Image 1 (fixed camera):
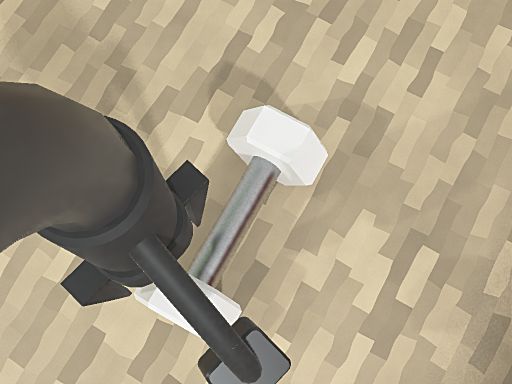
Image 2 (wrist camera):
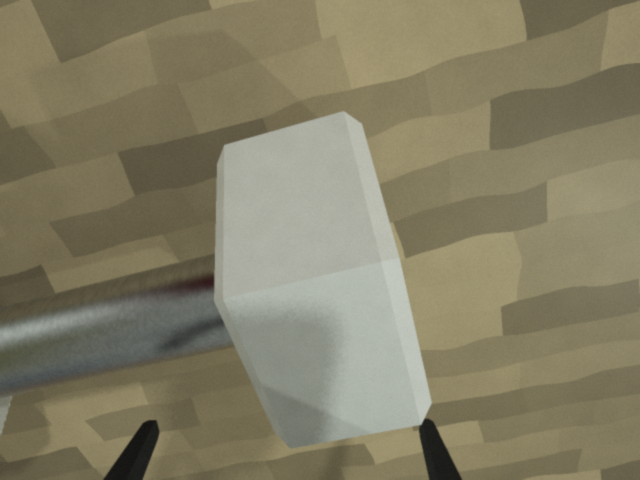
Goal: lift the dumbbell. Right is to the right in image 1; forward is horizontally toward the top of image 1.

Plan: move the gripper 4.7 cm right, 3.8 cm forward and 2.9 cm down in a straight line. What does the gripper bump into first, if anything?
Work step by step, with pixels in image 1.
Path of the gripper's tip: [163, 257] to [233, 212]
Height above the table: 4.9 cm to 2.0 cm
After 1.3 cm, a finger hits the dumbbell at [147, 282].
Answer: The dumbbell
